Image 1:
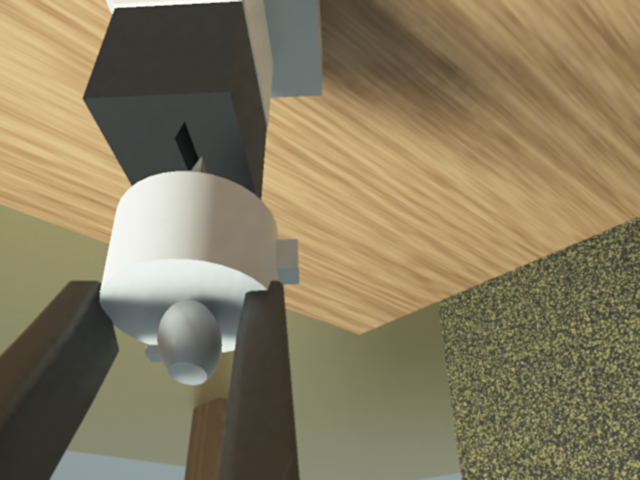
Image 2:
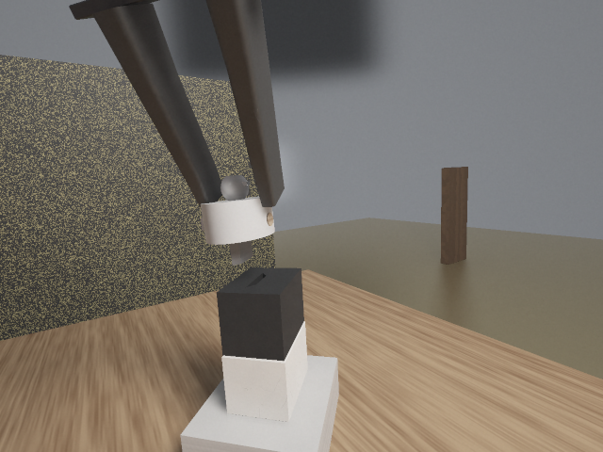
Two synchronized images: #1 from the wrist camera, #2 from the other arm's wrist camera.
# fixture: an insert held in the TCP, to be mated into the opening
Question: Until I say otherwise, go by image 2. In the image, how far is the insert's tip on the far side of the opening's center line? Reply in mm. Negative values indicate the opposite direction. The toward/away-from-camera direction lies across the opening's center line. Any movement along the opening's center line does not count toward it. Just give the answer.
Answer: 0
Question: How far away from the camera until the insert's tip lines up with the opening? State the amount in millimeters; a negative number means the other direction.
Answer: 0
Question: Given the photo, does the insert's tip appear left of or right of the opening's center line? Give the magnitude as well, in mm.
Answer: 8 mm left
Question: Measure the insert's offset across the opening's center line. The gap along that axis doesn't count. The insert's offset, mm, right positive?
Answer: -8 mm
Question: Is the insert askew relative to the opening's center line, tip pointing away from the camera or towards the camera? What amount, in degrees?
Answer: 1° towards
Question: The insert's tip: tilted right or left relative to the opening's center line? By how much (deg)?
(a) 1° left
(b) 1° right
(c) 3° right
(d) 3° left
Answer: c
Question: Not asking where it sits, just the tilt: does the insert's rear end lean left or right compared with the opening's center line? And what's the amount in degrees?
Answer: 3° left
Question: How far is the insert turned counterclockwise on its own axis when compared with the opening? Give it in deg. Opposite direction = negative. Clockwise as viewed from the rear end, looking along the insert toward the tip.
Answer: -3
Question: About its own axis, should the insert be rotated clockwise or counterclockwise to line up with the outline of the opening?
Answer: Counterclockwise
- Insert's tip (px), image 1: (204, 187)
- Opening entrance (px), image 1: (190, 158)
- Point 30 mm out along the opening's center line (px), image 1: (176, 238)
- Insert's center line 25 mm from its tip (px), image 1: (198, 260)
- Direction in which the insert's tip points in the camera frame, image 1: [-0.05, -0.83, 0.55]
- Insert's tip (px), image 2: (245, 260)
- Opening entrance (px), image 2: (258, 279)
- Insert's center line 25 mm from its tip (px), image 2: (240, 223)
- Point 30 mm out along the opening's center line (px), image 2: (254, 236)
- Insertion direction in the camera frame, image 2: [0.06, 0.99, 0.15]
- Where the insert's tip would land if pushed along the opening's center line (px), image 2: (246, 281)
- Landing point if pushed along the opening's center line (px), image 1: (210, 150)
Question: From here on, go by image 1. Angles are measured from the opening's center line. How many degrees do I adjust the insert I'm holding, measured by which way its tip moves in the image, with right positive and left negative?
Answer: 3°
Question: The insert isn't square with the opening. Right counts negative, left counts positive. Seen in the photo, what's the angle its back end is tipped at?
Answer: -3°
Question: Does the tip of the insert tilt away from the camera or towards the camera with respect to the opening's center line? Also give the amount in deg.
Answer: 1° away
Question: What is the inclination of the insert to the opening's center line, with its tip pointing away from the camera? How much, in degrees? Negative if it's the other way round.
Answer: 1
